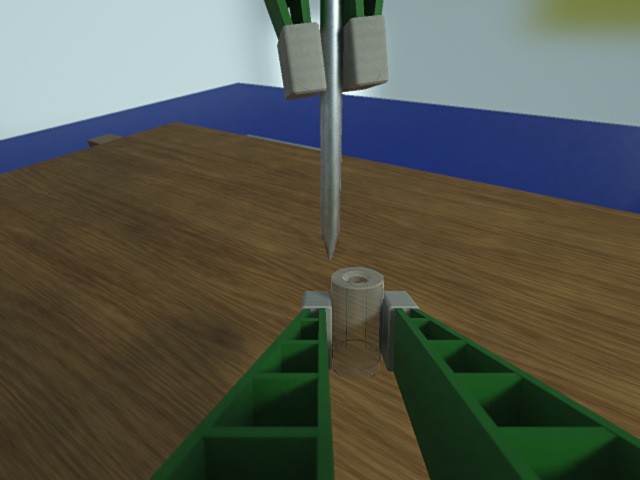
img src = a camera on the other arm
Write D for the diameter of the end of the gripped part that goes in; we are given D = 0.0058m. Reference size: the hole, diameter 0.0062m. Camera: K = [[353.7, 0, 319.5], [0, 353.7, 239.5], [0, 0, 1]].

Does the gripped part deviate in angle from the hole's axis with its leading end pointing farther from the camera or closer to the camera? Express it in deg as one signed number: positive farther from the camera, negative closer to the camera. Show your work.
If it were straight, the gripped part would be seen about 69° from end-on
It's seen about 67° from end-on
Its rear end leans 69 - 67 = 2° closer to the camera, so its leading end points farther from the camera
Final answer: 2
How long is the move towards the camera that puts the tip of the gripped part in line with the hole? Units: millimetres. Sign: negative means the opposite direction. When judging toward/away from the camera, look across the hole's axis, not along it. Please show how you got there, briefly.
Leading end at (329, 259), hole at (357, 276)
Gap along the axis ≈ 3.5 mm
Pushed straight in, it lands at (330, 269)
Its miss has a component of 6.6 px farther from the camera
Scale that way ≈ 1.31 px/mm
Offset = 6.6 / 1.31 = 5.0 mm
Final answer: 5.0
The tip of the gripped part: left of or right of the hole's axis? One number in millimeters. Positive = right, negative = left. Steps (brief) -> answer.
Leading end at (329, 259), hole at (357, 276)
Gap along the axis ≈ 3.5 mm
Pushed straight in, it lands at (330, 269)
Its miss has a component of 27.3 px left
Scale that way ≈ 3.31 px/mm
Offset = 27.3 / 3.31 = 8.2 mm
Final answer: -8.2
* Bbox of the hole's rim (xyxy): [346, 272, 367, 280]
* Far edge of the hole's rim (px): (356, 272)
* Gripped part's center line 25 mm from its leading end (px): (330, 177)
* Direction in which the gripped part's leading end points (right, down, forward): [0.00, 0.94, 0.35]
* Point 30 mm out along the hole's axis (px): (359, 174)
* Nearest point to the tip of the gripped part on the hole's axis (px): (357, 265)
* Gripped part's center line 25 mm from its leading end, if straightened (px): (329, 177)
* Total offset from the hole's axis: 9.7 mm
